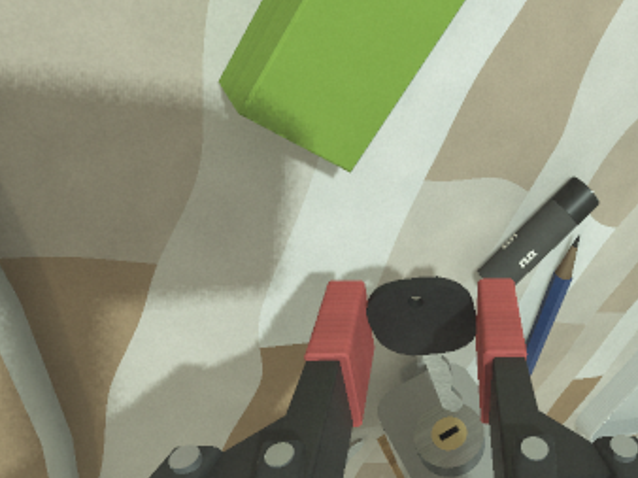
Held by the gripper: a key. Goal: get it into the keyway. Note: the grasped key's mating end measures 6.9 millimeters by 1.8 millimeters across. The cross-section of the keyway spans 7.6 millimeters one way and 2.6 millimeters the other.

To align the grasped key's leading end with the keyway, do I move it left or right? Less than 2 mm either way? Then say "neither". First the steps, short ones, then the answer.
Leading end at (454, 408), keyway at (449, 433)
Gap along the axis ≈ 20.0 mm
Pushed straight in, it lands at (458, 435)
Its miss has a component of 9.3 px right
Scale that way ≈ 2.79 px/mm
Offset = 9.3 / 2.79 = 3.3 mm
Final answer: Left
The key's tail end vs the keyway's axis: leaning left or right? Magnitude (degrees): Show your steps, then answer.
Leading end at (454, 408)
50 mm back along its center line: (419, 308)
If it were straight, that would be at (440, 313)
The difference has a component of 20.0 px left
At about 4.03 px/mm, that's 20.0 / 4.03 = 5.0 mm
Its tail end leans asin(5.0 / 50) = 6° that way, so its leading end points right
Final answer: Left, 6°
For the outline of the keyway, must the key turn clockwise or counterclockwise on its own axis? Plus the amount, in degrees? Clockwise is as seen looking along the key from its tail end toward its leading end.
Counterclockwise, 30°
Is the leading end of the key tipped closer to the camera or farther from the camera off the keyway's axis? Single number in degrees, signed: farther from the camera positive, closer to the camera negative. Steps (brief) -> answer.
If it were straight, the key would be seen about 28° from end-on
It's seen about 32° from end-on
Its tail end leans 32 - 28 = 4° farther from the camera, so its leading end points closer to the camera
Final answer: -4
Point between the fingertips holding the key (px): (423, 315)
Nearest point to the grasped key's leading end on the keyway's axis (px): (444, 406)
